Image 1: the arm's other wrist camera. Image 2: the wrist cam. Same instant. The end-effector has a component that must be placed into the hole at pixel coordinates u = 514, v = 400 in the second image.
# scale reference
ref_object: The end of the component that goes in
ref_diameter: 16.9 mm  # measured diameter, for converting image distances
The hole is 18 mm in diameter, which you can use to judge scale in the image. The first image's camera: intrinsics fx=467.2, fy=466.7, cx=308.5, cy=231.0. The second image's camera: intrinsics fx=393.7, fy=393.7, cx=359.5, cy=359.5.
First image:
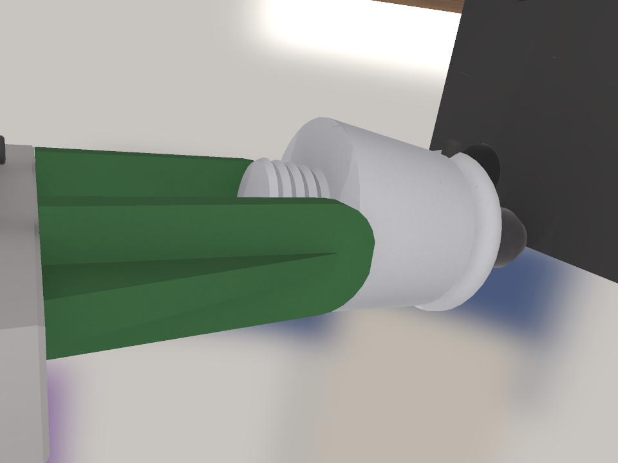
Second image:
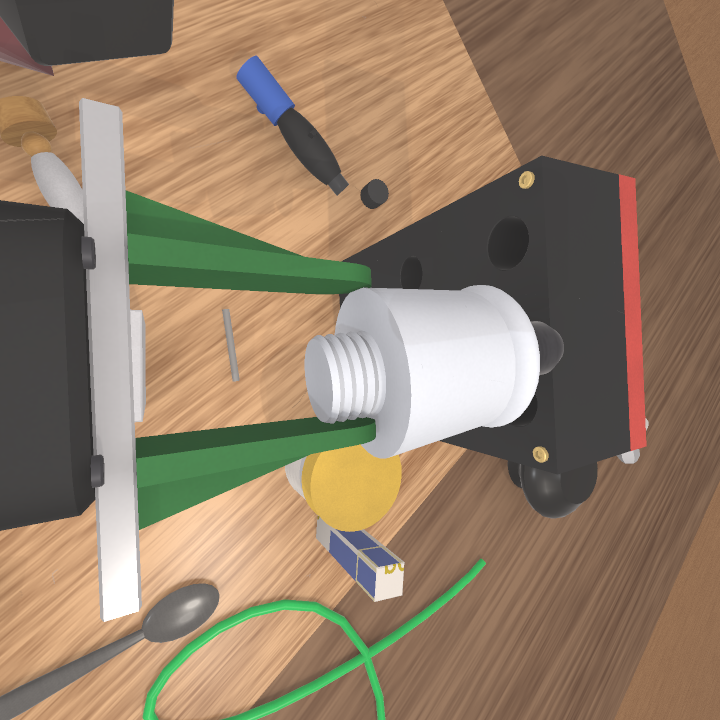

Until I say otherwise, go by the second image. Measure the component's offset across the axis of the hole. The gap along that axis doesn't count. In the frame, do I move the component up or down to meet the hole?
down
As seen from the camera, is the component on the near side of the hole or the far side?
near
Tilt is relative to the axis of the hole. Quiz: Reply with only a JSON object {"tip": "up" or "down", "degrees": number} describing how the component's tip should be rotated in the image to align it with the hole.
{"tip": "down", "degrees": 2}
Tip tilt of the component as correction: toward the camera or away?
As correction, the tip should be tilted 3° away from the camera.
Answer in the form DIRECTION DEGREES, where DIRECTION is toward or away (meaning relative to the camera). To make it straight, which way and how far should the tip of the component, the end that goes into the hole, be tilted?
away 3
